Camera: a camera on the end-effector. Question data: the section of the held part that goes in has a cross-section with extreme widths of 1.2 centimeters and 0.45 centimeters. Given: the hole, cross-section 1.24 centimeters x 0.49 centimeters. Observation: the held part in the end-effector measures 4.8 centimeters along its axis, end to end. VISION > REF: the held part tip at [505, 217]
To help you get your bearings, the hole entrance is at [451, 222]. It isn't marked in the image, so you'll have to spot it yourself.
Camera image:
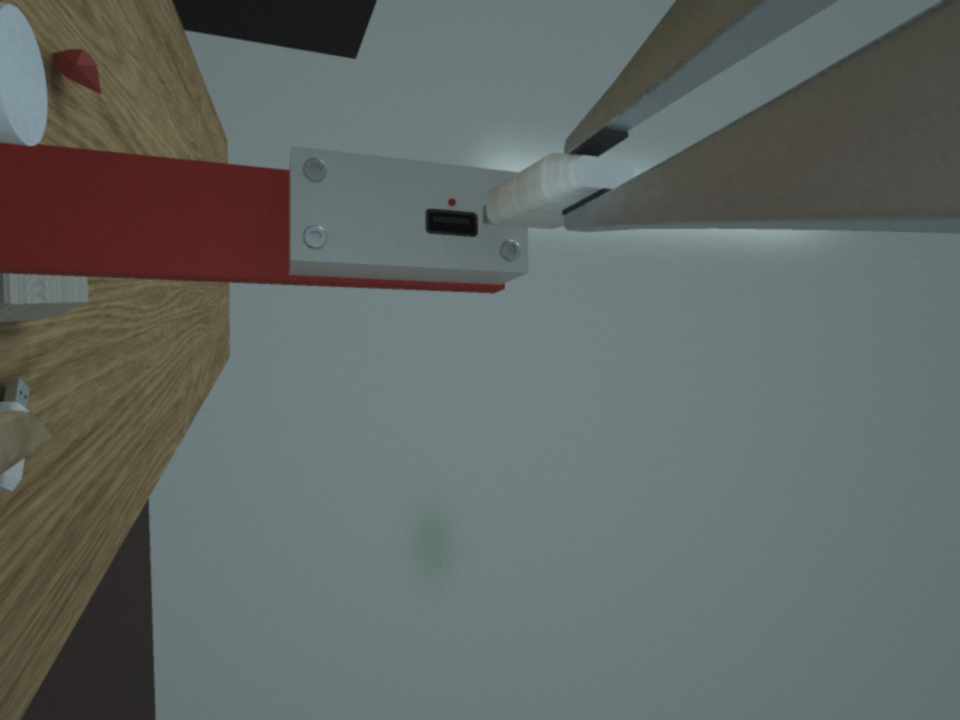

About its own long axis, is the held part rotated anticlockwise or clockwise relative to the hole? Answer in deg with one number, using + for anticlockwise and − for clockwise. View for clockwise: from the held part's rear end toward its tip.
0
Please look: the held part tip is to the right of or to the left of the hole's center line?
right
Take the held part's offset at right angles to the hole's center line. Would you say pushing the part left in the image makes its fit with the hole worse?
No
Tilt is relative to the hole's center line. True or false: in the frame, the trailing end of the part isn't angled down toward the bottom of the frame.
False
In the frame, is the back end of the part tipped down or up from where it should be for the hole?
down
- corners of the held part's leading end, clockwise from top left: [482, 205], [527, 210], [527, 228], [482, 224]
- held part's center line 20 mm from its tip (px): [538, 202]
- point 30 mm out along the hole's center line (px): [492, 186]
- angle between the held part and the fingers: 4 degrees
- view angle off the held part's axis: 23 degrees
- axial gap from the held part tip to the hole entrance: 8.6 mm
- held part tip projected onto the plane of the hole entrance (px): [493, 225]
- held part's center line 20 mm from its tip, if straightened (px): [539, 192]
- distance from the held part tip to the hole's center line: 11.3 mm
